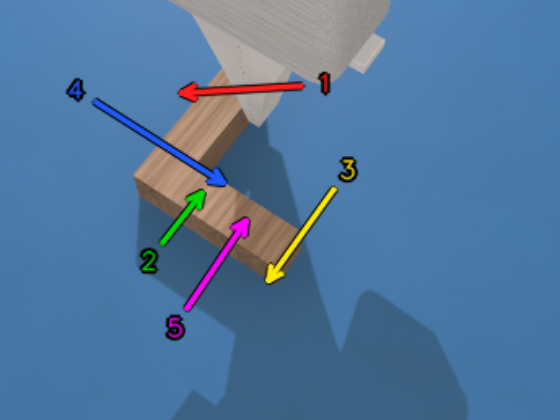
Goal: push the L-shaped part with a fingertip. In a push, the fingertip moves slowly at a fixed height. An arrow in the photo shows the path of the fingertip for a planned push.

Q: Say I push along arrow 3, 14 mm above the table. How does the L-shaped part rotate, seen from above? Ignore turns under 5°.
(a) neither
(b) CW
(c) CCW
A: b

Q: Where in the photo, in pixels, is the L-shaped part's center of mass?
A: (216, 173)

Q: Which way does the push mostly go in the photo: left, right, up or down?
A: down

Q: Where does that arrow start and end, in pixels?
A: From (334, 189) to (268, 280)
